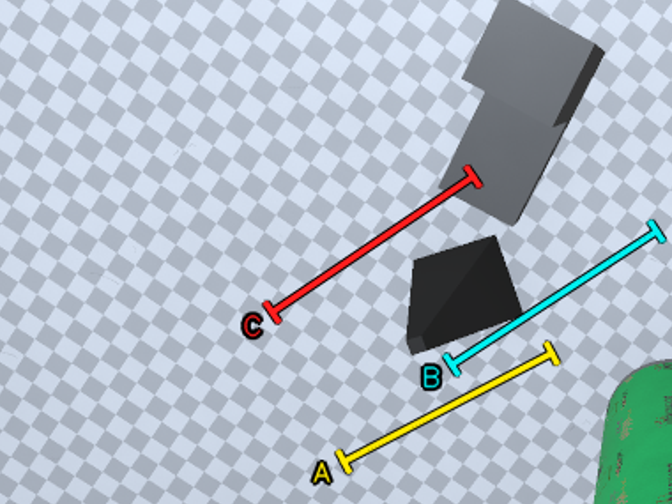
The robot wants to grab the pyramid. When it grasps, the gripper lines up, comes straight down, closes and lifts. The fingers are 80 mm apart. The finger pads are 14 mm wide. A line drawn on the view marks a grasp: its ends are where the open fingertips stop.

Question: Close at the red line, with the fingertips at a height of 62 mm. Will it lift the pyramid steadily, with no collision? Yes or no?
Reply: No
